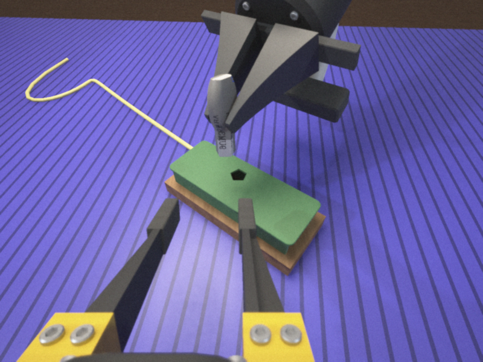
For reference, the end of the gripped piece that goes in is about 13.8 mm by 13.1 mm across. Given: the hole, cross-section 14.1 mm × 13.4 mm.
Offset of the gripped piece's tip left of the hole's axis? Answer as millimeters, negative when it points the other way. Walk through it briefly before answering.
Tip at [225, 152], hole at [238, 174]
Gap along the axis ≈ 37.0 mm
Pushed straight in, it lands at [228, 186]
Its miss has a component of 10.8 px left
Scale that way ≈ 1.21 px/mm
Offset = 10.8 / 1.21 = 8.9 mm
Answer: 8.9

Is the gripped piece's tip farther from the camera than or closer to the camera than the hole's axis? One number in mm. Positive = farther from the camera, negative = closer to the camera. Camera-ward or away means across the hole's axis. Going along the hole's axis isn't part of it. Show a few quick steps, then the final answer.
Tip at [225, 152], hole at [238, 174]
Gap along the axis ≈ 37.0 mm
Pushed straight in, it lands at [228, 186]
Its miss has a component of 11.3 px closer to the camera
Scale that way ≈ 0.91 px/mm
Offset = 11.3 / 0.91 = 12.4 mm
Answer: -12.4

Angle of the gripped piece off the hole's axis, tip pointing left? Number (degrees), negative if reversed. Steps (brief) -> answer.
Tip at [225, 152]
50 mm back along its center line: [221, 79]
If it were straight, that would be at [221, 87]
The difference has a component of 0.5 px left
At about 1.73 px/mm, that's 0.5 / 1.73 = 0.3 mm
Its top leans asin(0.3 / 50) = 0° that way
Answer: 0

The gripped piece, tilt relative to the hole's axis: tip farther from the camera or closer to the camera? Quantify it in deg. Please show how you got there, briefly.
If it were straight, the gripped piece would be seen about 47° from end-on
It's seen about 61° from end-on
Its top leans 61 - 47 = 14° farther from the camera, so its tip points closer to the camera
Answer: 14° closer

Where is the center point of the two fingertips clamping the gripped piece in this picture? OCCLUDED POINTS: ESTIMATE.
[218, 124]

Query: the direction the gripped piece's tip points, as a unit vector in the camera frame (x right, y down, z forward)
[0.03, 0.82, 0.58]
